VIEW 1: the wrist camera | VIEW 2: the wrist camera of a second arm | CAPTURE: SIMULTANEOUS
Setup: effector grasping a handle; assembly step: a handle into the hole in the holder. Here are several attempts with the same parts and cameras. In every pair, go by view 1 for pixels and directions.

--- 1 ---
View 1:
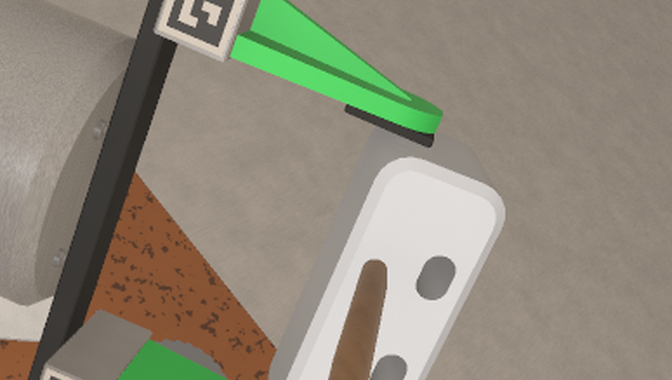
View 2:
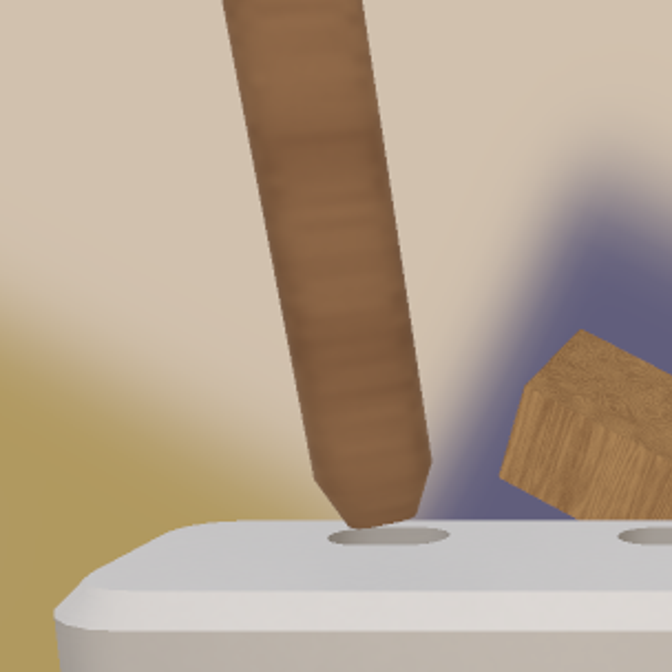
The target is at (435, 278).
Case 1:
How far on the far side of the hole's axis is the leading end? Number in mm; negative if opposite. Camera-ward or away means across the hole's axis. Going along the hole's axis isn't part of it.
-5.2
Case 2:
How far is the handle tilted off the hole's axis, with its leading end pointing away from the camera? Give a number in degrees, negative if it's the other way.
9
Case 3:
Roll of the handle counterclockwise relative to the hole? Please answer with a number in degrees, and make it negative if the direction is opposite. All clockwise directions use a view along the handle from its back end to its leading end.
21
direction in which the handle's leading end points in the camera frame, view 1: [0.14, -0.23, 0.96]

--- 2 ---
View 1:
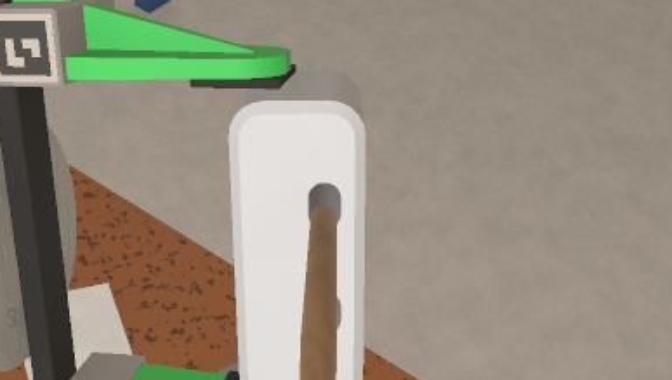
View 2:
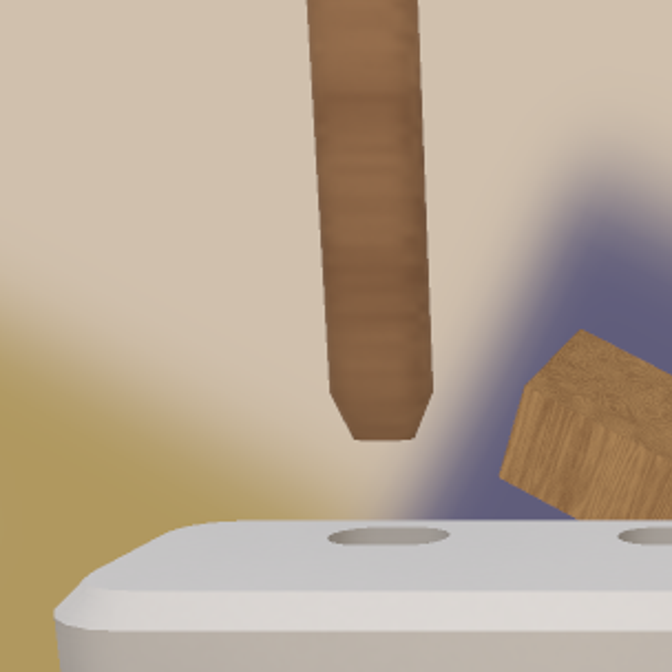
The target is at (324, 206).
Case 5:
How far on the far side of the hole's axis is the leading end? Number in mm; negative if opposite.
0.0
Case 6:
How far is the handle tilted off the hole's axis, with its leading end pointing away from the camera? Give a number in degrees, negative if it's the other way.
0
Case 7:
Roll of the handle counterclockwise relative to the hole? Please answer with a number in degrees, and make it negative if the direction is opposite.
0
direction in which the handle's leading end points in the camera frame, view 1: [0.03, -0.35, 0.94]

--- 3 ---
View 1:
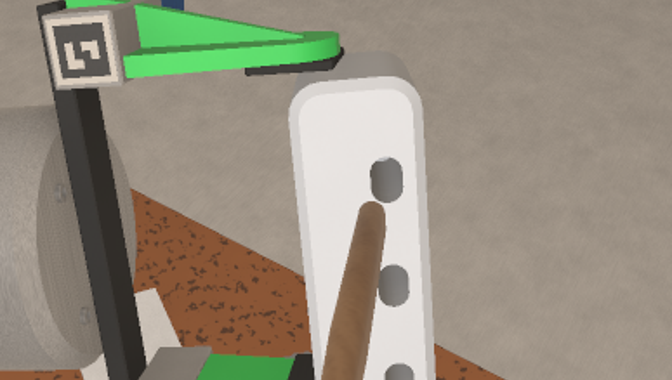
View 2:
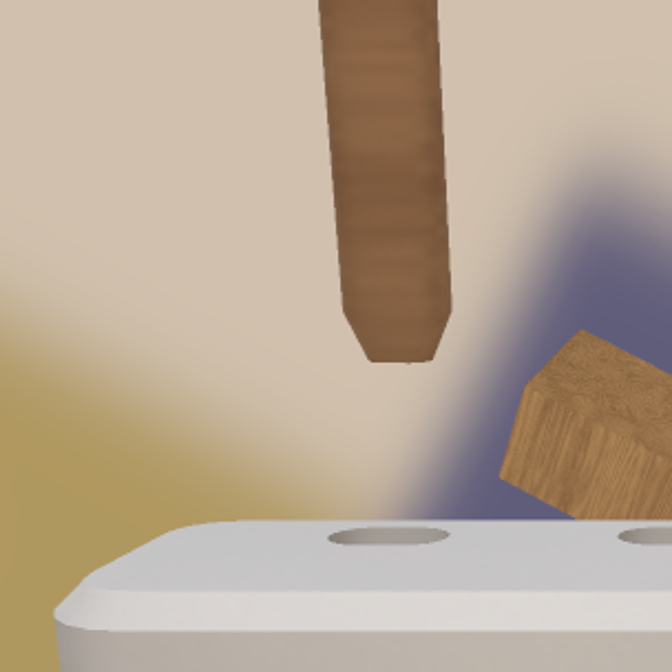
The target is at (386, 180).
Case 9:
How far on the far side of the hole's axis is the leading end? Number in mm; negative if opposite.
2.2
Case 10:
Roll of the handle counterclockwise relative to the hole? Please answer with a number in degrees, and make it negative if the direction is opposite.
0
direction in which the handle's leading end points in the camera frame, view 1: [0.13, -0.36, 0.92]

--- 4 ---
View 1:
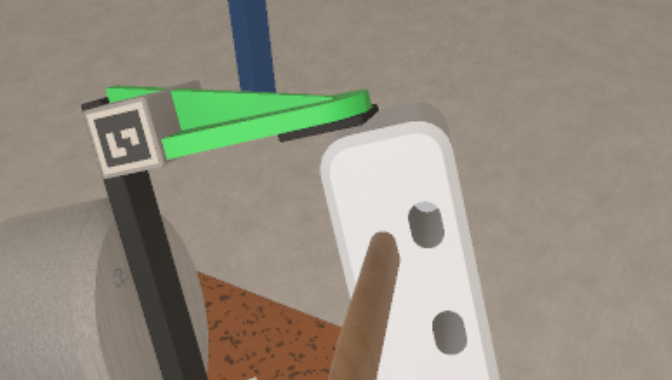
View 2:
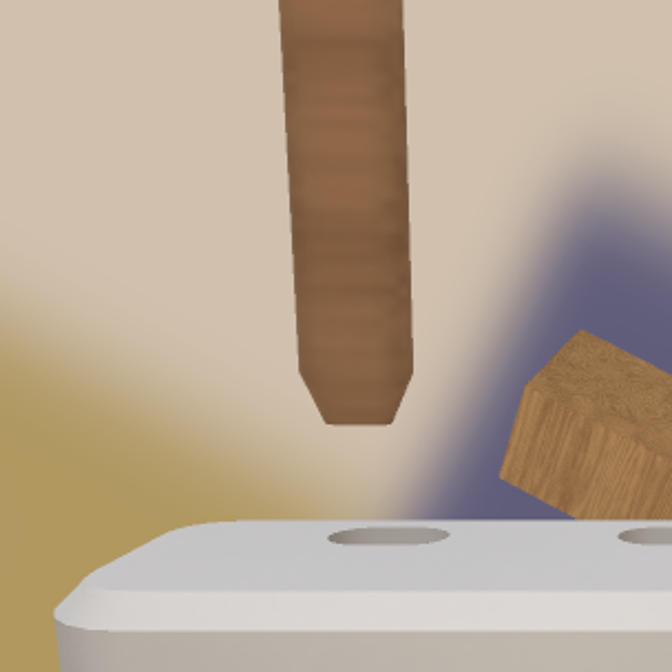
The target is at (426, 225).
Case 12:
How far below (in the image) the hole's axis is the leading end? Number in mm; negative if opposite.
2.0
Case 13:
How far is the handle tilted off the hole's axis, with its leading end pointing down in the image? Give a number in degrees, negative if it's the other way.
-2
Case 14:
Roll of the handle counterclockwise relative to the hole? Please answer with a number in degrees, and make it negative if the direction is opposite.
1
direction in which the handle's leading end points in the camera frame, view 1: [0.16, -0.29, 0.94]
